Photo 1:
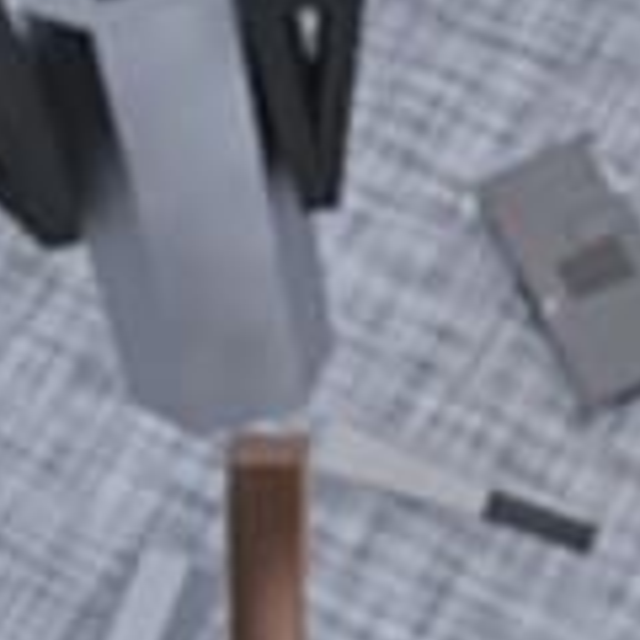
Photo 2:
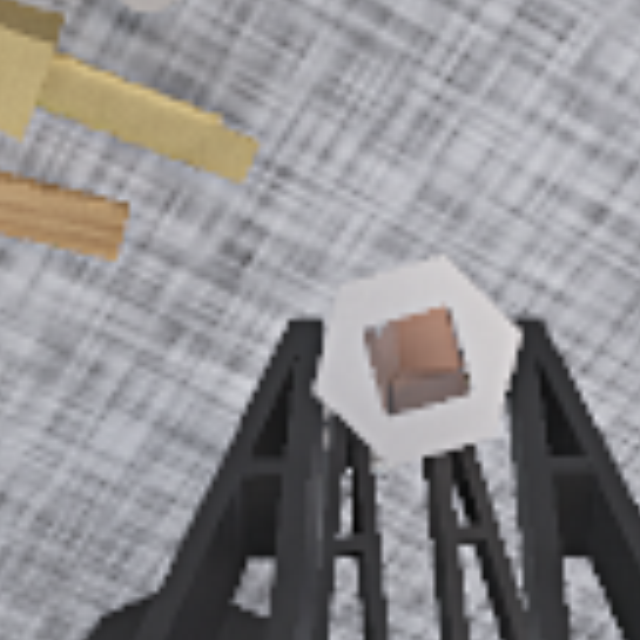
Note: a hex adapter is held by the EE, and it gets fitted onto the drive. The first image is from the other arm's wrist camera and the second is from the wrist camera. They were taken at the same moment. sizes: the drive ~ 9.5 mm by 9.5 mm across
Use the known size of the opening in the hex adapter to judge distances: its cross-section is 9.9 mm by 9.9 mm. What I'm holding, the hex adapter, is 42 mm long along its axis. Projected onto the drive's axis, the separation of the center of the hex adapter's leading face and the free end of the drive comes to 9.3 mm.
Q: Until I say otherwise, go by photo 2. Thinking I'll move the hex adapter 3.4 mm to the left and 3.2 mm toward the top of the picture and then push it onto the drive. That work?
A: No. That move goes the wrong way. Tilt the hex adapter's tail end 8.6° to the right and 15.2° toward the top of the picture, pivoting on its leading end. Turn it 15.1° clockwise, as seen from its tail end. Shift the hex adapter 3.4 mm to the right and 3.2 mm toward the top of the picture. Then slide it straight on.
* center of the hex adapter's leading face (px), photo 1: (233, 376)
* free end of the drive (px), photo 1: (267, 448)
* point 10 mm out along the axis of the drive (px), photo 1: (267, 362)
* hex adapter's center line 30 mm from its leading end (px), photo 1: (173, 106)
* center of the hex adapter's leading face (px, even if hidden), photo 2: (416, 343)
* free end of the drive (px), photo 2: (430, 336)
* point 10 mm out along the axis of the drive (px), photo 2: (442, 320)
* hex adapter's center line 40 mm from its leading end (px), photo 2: (417, 360)
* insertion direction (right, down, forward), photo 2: [-0.16, 0.19, 0.97]
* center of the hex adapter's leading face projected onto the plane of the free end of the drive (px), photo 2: (406, 358)
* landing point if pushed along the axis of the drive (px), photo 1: (234, 457)
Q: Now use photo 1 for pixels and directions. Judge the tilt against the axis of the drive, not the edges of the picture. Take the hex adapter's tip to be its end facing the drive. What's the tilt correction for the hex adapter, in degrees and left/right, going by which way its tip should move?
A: 10.2° left
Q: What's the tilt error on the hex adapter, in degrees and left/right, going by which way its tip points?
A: 10.2° right
